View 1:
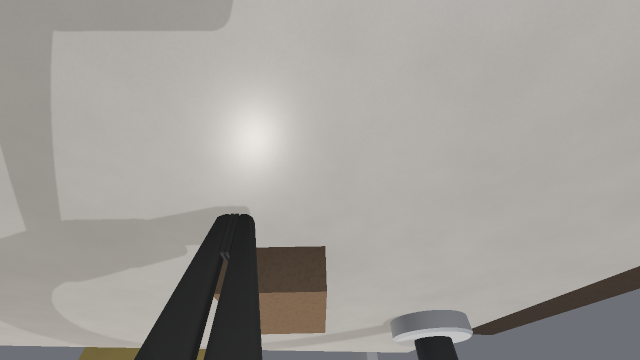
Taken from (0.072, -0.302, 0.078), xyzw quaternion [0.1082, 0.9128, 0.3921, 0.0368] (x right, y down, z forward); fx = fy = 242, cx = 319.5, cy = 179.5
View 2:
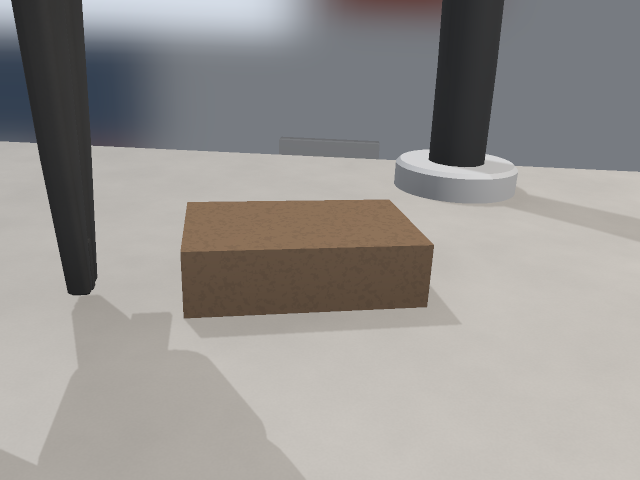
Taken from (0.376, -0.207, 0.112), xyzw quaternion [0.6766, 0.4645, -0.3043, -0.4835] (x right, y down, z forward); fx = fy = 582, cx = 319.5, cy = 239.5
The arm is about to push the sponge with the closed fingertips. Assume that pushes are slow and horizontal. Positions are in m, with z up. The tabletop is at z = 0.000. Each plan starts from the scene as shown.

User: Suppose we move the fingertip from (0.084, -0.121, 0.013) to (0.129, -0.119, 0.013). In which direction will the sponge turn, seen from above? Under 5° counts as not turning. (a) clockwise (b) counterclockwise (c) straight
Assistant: c

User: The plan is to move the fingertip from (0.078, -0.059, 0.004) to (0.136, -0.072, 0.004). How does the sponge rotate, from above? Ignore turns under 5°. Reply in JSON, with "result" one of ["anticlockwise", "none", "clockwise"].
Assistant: {"result": "clockwise"}

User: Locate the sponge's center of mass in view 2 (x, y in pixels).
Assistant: (299, 251)

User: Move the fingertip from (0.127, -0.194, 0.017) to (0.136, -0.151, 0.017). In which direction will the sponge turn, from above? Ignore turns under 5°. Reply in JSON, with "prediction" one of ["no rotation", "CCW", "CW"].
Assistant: {"prediction": "no rotation"}

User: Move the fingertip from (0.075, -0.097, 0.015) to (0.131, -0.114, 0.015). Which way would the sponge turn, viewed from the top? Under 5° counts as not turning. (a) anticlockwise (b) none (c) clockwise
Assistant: b

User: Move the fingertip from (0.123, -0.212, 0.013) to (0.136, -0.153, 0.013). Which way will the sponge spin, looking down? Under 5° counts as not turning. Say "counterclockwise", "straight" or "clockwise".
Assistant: straight

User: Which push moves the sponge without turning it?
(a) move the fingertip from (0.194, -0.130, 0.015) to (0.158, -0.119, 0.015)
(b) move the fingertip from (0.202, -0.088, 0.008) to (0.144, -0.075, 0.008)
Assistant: (a)

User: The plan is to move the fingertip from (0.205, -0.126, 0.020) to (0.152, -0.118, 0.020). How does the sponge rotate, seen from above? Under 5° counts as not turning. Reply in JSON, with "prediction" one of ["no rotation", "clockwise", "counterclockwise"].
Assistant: {"prediction": "no rotation"}
